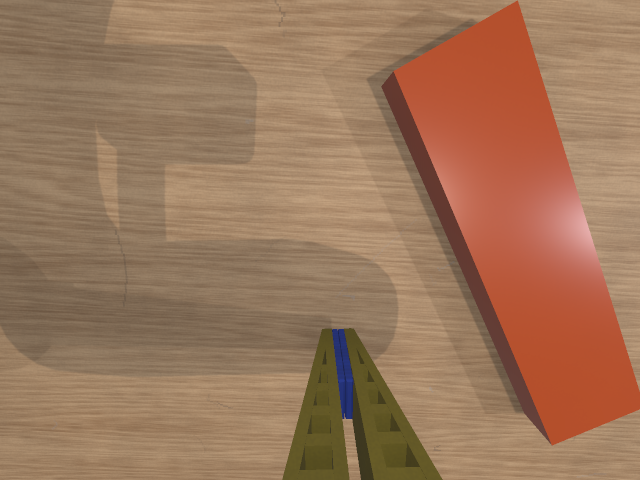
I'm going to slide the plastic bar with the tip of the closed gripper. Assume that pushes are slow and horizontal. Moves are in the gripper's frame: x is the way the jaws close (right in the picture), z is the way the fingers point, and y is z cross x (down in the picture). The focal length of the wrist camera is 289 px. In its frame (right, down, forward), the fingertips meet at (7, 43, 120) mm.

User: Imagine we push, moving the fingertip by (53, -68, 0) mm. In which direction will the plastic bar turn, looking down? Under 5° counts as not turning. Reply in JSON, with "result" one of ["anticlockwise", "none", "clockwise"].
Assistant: {"result": "clockwise"}

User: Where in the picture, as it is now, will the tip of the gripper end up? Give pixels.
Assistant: (483, 174)

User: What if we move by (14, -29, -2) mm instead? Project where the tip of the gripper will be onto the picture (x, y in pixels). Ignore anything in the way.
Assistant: (374, 278)

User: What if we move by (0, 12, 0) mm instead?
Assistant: (337, 369)
